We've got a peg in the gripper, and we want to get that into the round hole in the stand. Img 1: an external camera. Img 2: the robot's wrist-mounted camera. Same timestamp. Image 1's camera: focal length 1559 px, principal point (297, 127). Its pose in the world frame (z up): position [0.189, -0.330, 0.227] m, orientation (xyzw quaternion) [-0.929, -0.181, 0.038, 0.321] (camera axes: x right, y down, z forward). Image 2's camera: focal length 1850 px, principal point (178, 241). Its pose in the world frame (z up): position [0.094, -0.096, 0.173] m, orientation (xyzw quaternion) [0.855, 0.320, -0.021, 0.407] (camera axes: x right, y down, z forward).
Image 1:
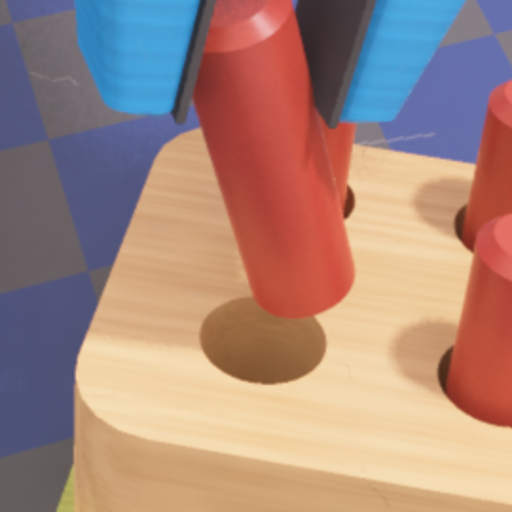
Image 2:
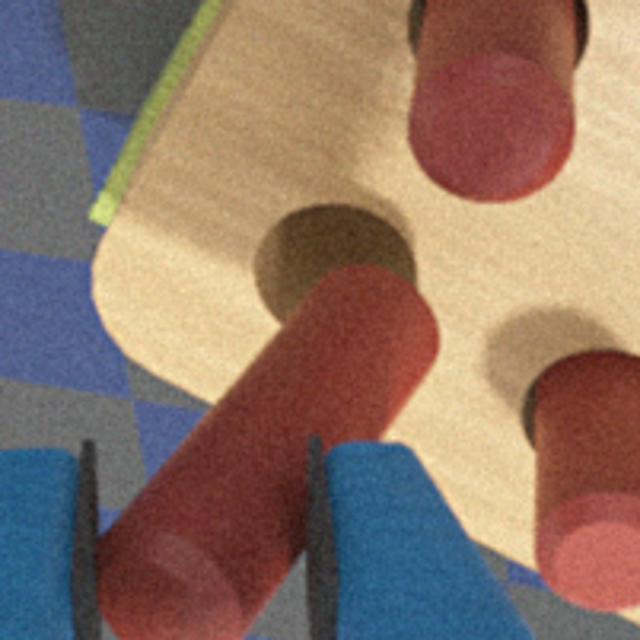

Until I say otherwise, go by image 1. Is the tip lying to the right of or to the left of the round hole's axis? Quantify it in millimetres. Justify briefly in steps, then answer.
Tip at (305, 287), round hole at (263, 338)
Gap along the axis ≈ 8.1 mm
Pushed straight in, it lands at (300, 331)
Its miss has a component of 35.7 px right
Scale that way ≈ 7.25 px/mm
Offset = 35.7 / 7.25 = 4.9 mm
Final answer: Right, 4.9 mm
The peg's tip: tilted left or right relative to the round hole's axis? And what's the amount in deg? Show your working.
Tip at (305, 287)
30 mm back along its center line: (261, 124)
If it were straight, that would be at (328, 106)
The difference has a component of 64.8 px left
At about 8.08 px/mm, that's 64.8 / 8.08 = 8.0 mm
Its rear end leans asin(8.0 / 30) = 15° that way, so its tip points right
Final answer: Right, 15°
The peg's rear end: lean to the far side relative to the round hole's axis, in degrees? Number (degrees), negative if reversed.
-8
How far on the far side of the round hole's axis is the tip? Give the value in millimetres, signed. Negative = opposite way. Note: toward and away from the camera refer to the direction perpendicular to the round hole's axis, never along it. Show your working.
Image 1: tip at (305, 287), round hole at (263, 338)
Image 2: tip at (380, 317), round hole at (335, 276)
Let g be the gap along the axis, d the offset away from image 1's camera, and s the offset to the right in image 1
s ≈ 4.9 mm
In image 1 it looks 7.5 mm out along the axis: 0.73 g + 0.68 d - 0.01 s = 7.5
In image 2 it looks 3.2 mm out along the axis: 0.51 g - 0.83 d + 0.21 s = 3.2
Solving: g = 8.1 mm, d = 2.4 mm
Final answer: 2.4
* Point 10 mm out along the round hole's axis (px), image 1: (269, 283)
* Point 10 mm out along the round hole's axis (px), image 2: (325, 325)
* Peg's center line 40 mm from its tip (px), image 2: (205, 544)
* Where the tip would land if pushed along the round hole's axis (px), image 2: (387, 277)
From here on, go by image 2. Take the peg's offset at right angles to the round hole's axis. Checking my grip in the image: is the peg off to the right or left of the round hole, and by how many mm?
Right, 5.4 mm
